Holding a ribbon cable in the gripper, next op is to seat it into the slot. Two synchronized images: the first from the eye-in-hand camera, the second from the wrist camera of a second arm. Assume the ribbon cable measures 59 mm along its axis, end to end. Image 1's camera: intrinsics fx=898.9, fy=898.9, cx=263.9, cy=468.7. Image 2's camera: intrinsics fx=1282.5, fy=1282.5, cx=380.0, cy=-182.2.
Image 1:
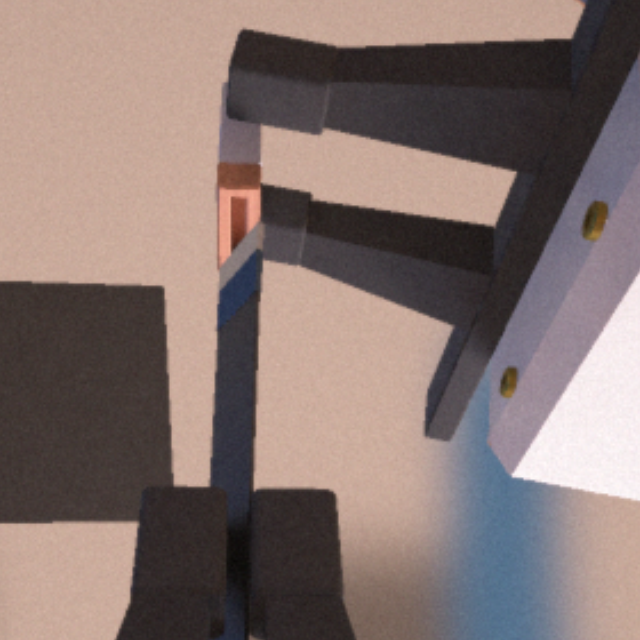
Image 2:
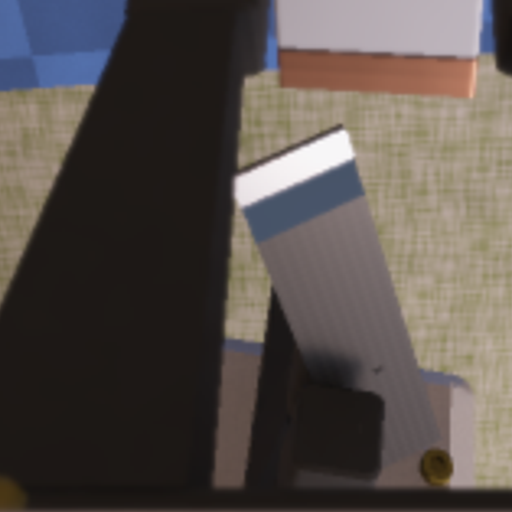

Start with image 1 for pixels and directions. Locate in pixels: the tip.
x=240, y=246
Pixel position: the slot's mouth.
x=238, y=233
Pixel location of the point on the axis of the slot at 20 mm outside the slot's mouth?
x=234, y=338
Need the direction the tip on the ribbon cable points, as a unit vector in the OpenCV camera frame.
[0.03, -0.93, 0.36]
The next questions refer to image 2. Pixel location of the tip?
x=286, y=151
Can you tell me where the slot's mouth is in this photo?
x=378, y=68
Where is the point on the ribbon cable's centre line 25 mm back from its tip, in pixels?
x=340, y=301
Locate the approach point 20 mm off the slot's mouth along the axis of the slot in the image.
x=376, y=207
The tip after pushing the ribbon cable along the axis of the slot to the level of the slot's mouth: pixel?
x=281, y=68
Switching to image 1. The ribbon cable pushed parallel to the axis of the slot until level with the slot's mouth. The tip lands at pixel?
x=243, y=187
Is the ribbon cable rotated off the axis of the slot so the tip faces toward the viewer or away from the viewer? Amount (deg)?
11° toward
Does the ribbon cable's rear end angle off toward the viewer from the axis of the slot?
no
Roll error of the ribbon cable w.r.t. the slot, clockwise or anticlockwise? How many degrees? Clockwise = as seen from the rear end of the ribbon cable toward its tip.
25° clockwise
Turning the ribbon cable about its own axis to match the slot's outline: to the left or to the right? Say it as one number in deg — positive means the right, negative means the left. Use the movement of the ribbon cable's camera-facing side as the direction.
-25
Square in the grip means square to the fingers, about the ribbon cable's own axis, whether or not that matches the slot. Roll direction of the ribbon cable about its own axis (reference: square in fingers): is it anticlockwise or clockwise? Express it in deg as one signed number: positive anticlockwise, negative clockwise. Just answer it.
-25
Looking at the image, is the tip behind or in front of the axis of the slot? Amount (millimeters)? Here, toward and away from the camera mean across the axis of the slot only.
8.4 mm in front
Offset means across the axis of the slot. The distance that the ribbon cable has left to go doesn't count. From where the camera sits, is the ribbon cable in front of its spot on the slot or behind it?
in front
